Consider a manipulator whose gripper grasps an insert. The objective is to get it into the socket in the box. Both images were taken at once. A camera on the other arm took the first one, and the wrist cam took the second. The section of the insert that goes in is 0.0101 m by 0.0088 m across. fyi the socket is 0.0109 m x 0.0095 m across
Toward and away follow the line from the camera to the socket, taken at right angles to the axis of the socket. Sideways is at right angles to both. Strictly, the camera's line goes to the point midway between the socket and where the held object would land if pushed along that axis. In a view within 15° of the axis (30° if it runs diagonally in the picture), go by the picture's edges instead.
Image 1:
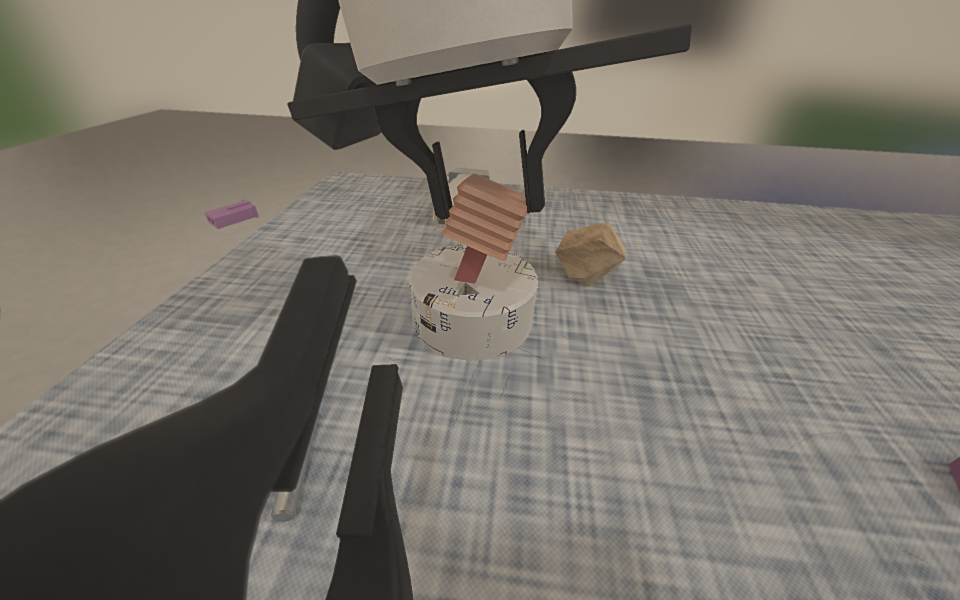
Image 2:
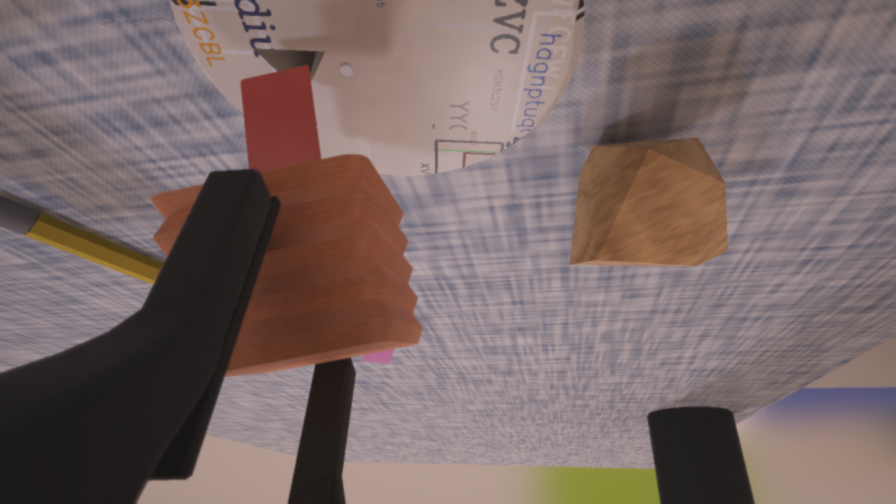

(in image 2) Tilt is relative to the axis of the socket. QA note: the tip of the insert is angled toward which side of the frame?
Left
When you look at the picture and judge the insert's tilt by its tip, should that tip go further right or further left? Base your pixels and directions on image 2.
The tip should go further right.
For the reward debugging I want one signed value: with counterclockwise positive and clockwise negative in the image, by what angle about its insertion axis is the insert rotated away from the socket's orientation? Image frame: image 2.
7.5°
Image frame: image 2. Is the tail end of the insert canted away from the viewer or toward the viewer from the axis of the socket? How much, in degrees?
away, 8.7°
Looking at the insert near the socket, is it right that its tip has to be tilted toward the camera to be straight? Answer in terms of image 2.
No
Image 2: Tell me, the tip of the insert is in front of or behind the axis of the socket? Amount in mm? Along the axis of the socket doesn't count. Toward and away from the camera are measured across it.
in front, 2 mm
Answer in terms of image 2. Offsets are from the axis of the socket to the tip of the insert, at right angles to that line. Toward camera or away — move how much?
2 mm away from the camera.
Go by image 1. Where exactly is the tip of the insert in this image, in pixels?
(462, 278)
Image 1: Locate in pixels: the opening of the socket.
(467, 290)
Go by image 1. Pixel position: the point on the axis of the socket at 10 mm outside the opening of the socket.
(467, 271)
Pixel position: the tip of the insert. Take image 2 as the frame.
(282, 82)
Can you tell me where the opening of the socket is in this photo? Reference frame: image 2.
(294, 66)
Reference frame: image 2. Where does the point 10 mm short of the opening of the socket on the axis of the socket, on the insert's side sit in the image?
(281, 113)
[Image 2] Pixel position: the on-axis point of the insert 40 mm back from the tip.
(315, 355)
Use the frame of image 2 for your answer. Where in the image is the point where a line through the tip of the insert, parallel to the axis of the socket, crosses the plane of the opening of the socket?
(290, 56)
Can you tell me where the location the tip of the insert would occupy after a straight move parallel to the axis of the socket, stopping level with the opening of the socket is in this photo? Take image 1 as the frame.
(462, 289)
